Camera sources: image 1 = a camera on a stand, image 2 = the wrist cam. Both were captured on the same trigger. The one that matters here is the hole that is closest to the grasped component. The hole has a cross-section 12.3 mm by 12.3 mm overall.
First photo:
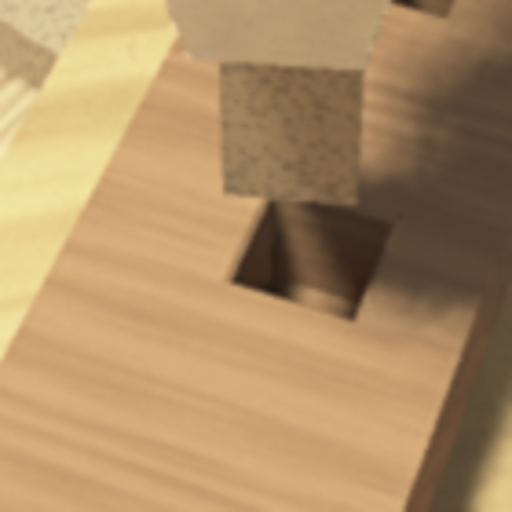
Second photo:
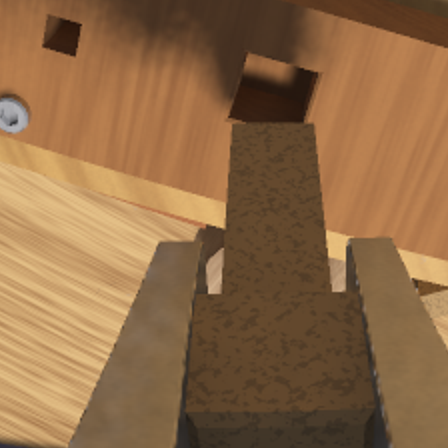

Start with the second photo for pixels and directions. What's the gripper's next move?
Swing the grasped component's rear end 6.5° left, pivoting on its leading end. Twist it 15.1° clockwise, as seen from its rear end. Move the grasped component 2.3 mm left and 1.8 mm toward the camera. Then guide it straight in.
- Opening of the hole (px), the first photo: (313, 249)
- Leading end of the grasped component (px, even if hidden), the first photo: (294, 149)
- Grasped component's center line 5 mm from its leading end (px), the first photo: (294, 116)
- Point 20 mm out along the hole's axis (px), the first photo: (322, 104)
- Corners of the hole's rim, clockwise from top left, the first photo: (274, 183), (395, 220), (354, 318), (229, 279)
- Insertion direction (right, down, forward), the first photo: [-0.04, 0.79, 0.61]
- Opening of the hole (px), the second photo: (272, 96)
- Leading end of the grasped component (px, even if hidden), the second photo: (273, 156)
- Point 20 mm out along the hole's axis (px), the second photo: (257, 155)
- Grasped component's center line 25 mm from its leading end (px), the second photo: (275, 257)
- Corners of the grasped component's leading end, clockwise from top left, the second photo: (237, 125), (309, 124), (308, 185), (239, 186)
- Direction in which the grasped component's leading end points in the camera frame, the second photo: [-0.10, -0.40, 0.91]
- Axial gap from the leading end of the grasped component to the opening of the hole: 15.9 mm
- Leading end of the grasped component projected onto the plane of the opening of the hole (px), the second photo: (283, 109)
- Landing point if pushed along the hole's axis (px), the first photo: (288, 262)
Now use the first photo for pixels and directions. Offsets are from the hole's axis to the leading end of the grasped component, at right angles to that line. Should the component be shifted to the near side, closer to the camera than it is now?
No
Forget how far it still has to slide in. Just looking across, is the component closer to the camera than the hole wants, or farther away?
closer
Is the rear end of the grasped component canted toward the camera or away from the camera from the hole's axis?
Toward
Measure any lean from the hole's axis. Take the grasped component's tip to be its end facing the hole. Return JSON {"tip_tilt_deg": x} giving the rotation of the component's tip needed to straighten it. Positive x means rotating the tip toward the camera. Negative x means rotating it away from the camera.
{"tip_tilt_deg": 6.3}
